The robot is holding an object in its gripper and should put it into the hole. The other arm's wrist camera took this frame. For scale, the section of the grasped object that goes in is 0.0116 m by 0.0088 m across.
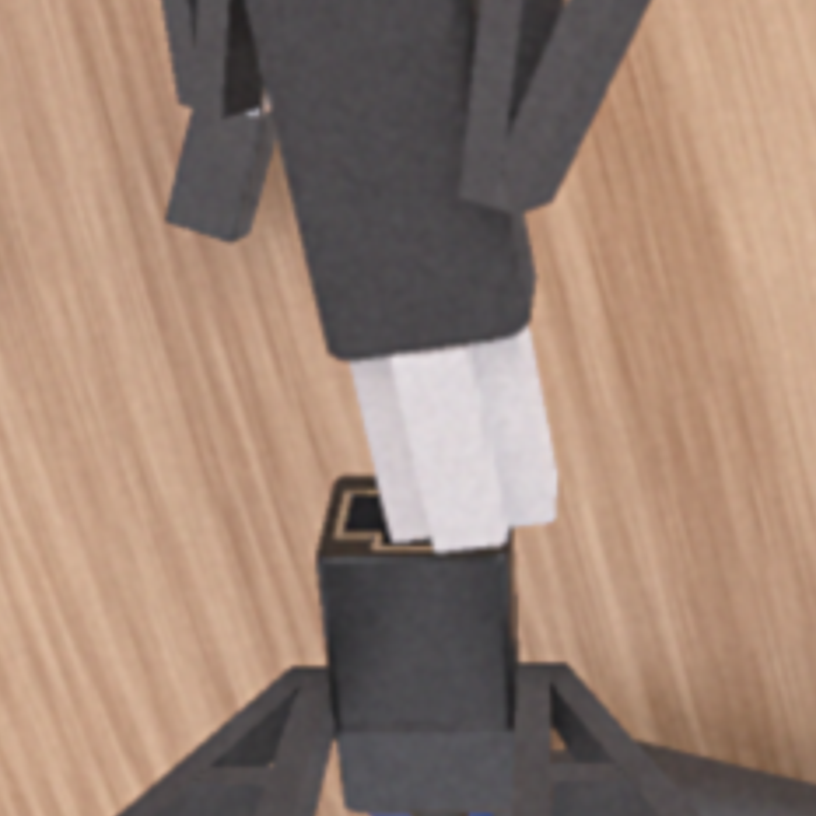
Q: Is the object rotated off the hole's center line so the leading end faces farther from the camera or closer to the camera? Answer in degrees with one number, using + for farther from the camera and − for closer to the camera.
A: -1

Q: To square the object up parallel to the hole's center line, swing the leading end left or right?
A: left

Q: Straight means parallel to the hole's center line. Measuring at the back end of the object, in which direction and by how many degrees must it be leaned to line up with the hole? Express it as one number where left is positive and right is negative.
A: -8°
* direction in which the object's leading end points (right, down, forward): [0.16, 0.91, 0.39]

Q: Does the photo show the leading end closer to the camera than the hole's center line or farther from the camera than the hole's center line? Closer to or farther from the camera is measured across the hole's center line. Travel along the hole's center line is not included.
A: closer

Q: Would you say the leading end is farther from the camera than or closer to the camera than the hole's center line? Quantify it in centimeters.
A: closer, 1.61 cm

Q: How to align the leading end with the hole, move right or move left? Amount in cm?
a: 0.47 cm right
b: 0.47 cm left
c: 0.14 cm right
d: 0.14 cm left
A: b

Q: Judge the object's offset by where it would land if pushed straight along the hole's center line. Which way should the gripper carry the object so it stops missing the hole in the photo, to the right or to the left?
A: It should carry it to the left.
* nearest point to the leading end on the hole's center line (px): (410, 420)
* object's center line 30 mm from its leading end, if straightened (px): (458, 105)
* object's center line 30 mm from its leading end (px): (392, 111)
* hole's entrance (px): (416, 513)
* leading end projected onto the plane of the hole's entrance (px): (482, 611)
